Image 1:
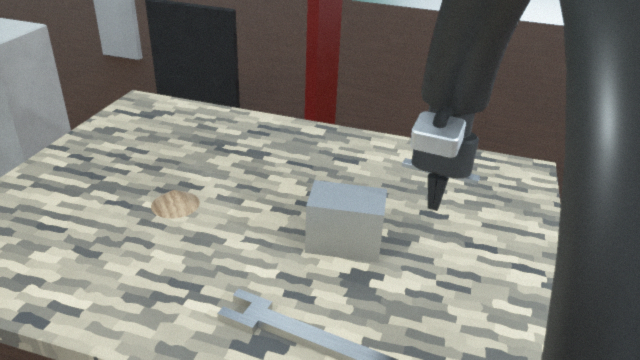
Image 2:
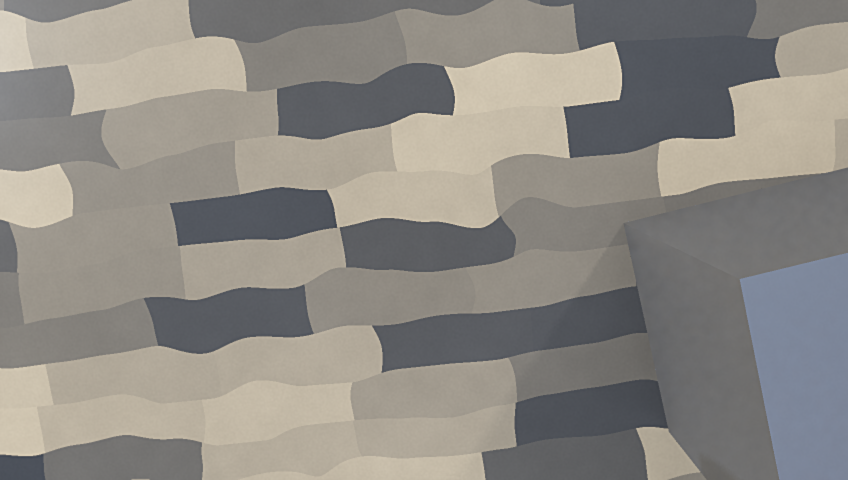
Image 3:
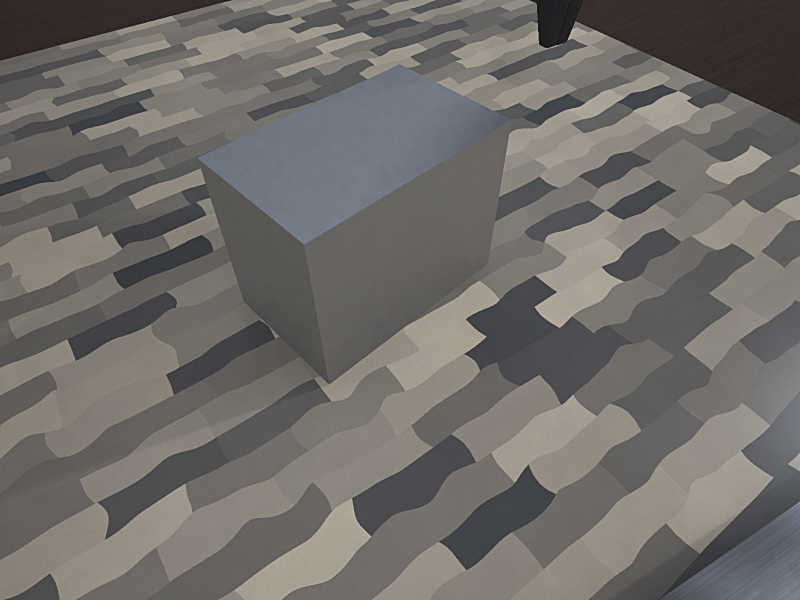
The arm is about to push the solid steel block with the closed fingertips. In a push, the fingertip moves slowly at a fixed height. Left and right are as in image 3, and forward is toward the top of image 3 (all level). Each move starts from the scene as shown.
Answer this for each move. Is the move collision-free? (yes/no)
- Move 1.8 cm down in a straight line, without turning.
yes
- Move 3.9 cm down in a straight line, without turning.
yes
